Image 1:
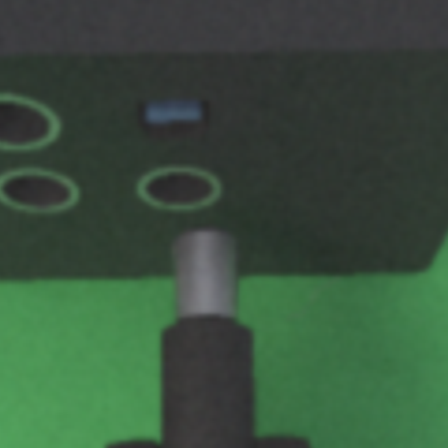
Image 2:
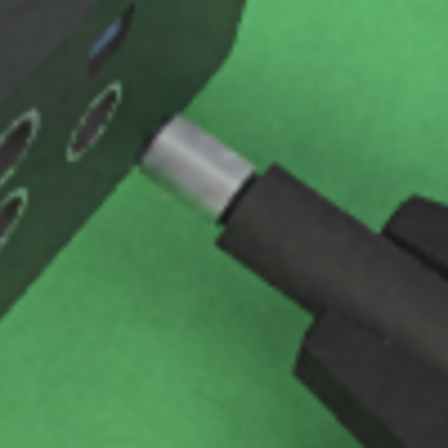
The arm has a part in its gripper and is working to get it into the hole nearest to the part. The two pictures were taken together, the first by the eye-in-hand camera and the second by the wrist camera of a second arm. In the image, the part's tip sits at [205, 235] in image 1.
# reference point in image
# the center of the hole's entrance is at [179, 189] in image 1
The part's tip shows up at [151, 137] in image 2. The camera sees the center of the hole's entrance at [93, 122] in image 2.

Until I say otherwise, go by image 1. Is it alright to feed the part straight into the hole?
No. Swing the part's back end 3° toward the viewer, pivoting on its leading end. Move the part 3.4 mm to the left and 1.0 mm toward the viewer. Then slide it straight in.

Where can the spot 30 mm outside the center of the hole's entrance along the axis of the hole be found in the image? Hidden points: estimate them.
[181, 399]

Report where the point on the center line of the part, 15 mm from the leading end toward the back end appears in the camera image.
[206, 340]

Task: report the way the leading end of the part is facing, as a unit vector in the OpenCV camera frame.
[-0.02, -0.98, 0.21]

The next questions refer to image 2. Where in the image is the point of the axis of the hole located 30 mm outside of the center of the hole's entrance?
[301, 260]

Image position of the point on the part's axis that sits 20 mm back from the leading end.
[286, 233]

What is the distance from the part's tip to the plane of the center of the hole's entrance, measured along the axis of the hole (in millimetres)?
6.4

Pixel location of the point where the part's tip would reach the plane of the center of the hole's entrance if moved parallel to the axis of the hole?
[108, 109]

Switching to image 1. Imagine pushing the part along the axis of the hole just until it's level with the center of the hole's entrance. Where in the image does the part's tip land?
[204, 192]

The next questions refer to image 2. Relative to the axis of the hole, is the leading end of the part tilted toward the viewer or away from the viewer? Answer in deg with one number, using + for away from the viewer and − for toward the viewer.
-3

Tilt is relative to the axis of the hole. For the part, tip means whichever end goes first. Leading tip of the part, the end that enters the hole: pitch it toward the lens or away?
Away

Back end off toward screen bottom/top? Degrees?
Toward screen bottom, 2°

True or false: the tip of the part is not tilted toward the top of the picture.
False
